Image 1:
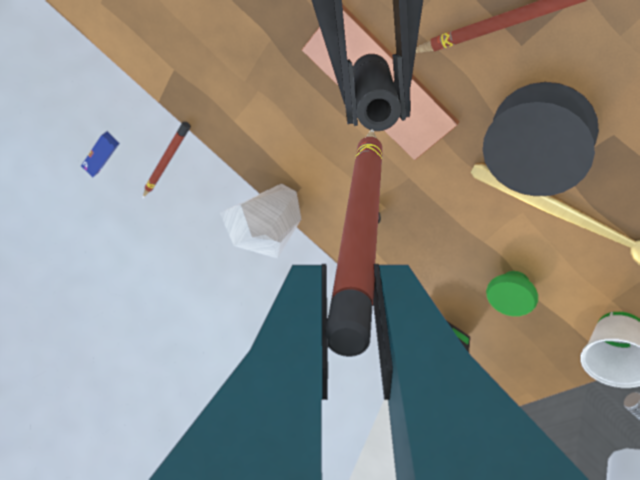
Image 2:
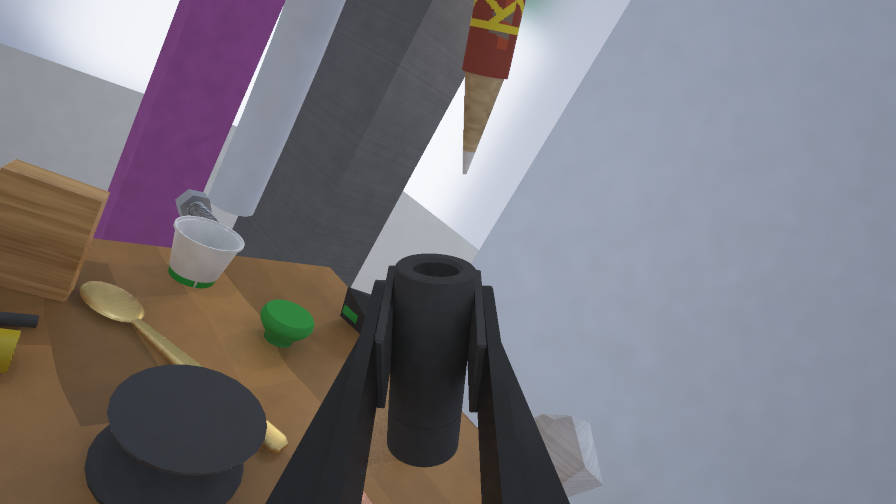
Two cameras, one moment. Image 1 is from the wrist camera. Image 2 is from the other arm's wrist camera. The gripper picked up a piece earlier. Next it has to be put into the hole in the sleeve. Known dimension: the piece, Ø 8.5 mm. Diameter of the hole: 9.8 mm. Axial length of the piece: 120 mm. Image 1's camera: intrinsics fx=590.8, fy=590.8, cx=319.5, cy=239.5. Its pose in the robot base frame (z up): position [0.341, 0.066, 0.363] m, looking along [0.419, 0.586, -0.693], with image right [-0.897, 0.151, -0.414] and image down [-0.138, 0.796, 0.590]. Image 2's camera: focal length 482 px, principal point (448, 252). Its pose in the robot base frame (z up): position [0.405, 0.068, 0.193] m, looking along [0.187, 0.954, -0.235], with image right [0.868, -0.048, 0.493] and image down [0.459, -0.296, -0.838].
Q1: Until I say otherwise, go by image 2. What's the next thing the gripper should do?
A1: Swing the piece's rear end 6.1° to the left and 6.0° away from the viewer, pivoting on its leading end. Move the piece 4 mm to the left and 1 mm away from the viewer. Then guide it straight in.
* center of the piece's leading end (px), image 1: (372, 130)
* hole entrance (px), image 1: (378, 111)
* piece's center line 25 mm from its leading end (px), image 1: (369, 155)
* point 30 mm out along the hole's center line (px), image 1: (386, 144)
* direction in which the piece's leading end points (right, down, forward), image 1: [0.11, -0.48, 0.87]
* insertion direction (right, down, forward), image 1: [0.00, -0.57, 0.82]
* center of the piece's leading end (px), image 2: (464, 174)
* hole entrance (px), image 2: (436, 266)
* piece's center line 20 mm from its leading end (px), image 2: (486, 66)
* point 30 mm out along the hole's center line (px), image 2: (447, 120)
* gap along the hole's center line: 20 mm
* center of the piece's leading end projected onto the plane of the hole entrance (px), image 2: (455, 270)
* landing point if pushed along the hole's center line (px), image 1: (368, 108)
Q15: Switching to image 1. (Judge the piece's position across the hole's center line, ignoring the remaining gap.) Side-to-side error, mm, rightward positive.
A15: -4 mm
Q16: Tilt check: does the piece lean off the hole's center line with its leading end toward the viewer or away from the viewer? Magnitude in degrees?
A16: 6.8° away
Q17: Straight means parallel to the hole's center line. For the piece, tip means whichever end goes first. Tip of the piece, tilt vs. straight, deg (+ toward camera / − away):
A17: -6.8°
